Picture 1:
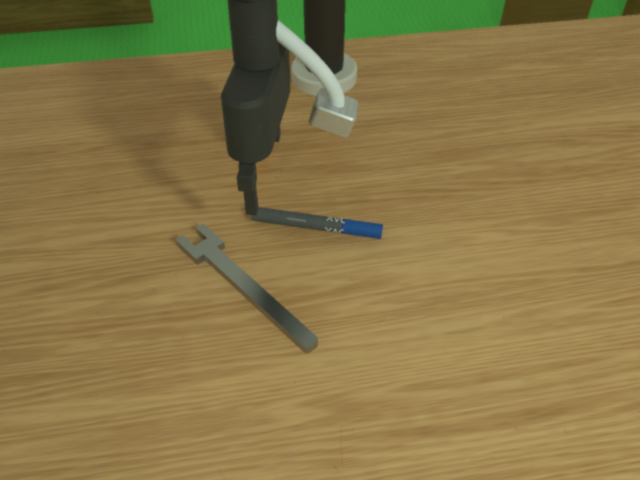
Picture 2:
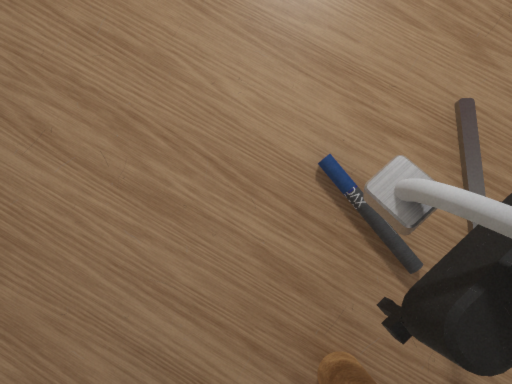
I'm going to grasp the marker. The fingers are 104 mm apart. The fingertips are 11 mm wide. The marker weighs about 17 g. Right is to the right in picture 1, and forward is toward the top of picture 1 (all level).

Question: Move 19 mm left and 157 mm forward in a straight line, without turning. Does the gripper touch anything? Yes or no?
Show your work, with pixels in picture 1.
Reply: Path of the gripper's tip: [264, 173] to [256, 86]
Height above the table: 68 mm to 68 mm
After 60 mm, a finger hits the wooden cylinder at [267, 103].
Answer: Yes
